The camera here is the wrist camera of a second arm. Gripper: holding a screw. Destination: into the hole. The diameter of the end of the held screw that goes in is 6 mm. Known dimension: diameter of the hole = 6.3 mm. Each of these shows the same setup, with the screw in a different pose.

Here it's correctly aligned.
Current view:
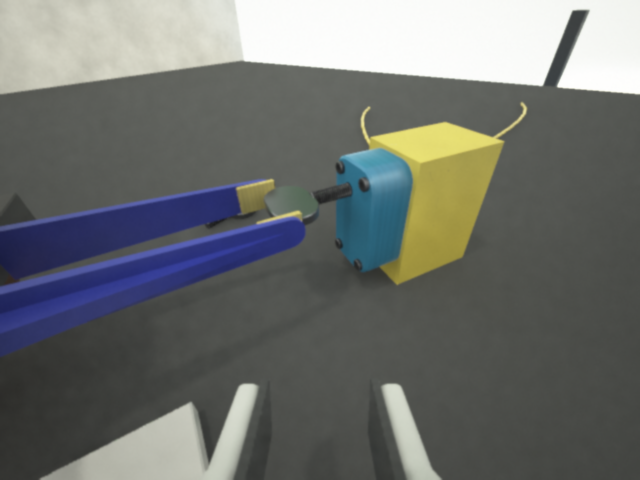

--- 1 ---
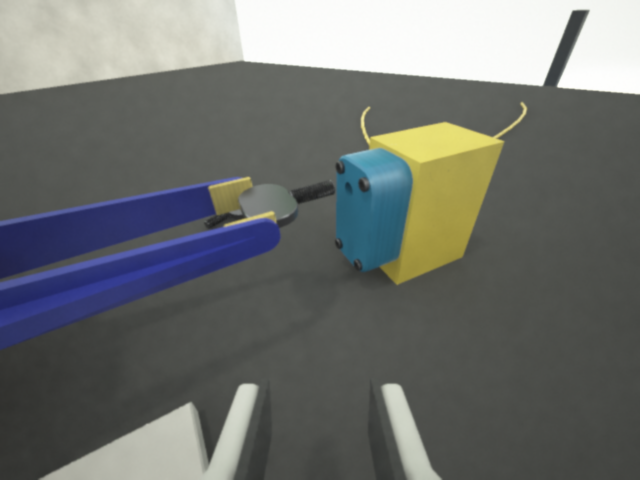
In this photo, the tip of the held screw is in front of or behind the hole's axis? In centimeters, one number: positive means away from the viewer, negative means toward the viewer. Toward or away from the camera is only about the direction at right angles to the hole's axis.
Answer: -0.67
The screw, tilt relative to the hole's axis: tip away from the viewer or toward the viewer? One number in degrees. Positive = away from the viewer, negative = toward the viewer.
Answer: -1

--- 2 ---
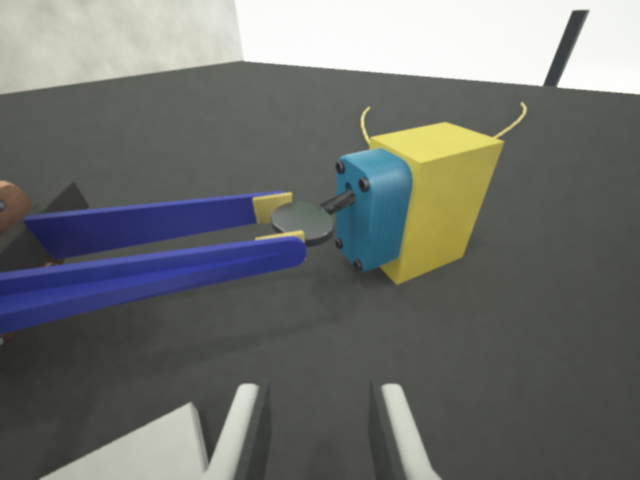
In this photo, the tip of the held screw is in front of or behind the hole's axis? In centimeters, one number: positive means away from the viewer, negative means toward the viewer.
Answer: -0.22
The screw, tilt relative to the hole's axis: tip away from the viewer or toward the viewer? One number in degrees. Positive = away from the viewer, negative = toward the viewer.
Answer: 12

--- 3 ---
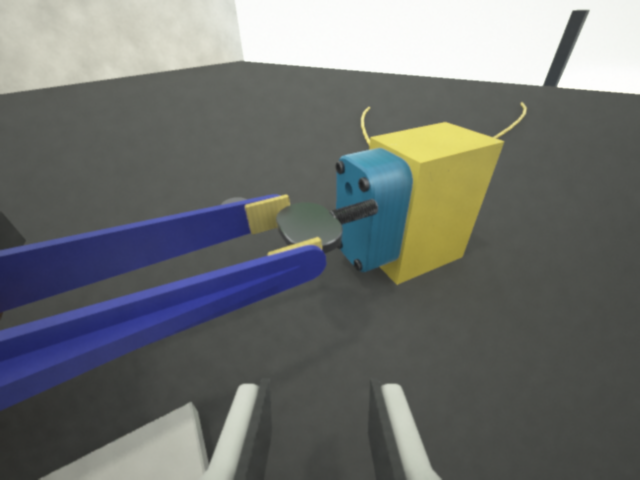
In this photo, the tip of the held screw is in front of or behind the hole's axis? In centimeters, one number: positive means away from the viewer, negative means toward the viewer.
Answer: -1.87
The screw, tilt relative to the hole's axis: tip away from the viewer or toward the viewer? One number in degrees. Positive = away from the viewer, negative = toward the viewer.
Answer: 0

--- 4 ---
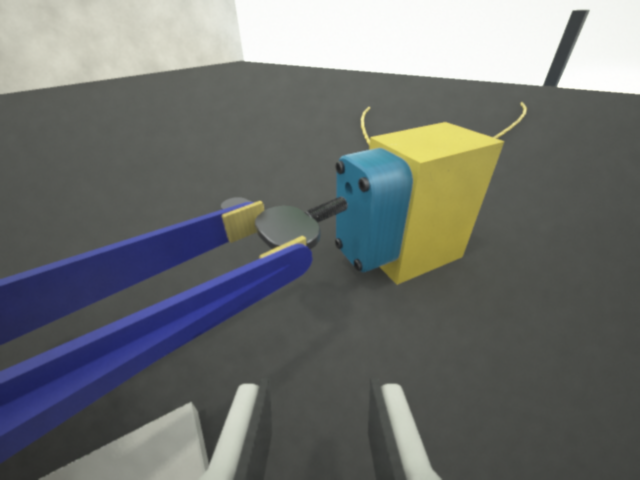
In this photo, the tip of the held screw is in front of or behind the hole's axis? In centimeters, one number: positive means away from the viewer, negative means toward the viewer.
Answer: -0.65
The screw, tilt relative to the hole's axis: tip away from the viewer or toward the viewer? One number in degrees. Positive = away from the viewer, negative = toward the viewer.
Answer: 9

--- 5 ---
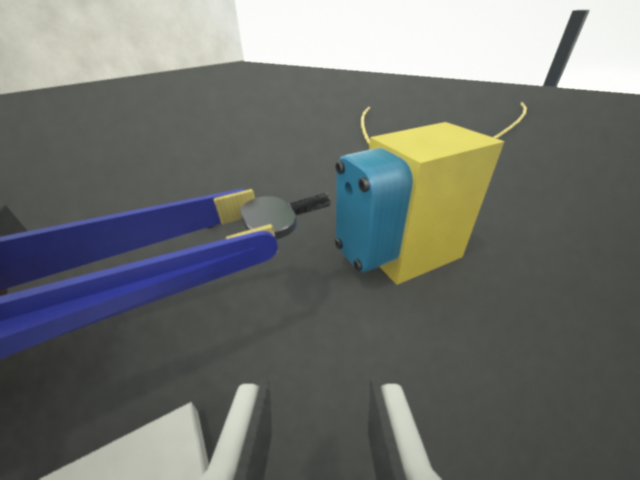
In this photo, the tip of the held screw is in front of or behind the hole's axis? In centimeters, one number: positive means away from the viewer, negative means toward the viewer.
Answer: 0.16
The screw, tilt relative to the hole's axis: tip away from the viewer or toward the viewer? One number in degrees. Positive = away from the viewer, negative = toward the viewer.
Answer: 1
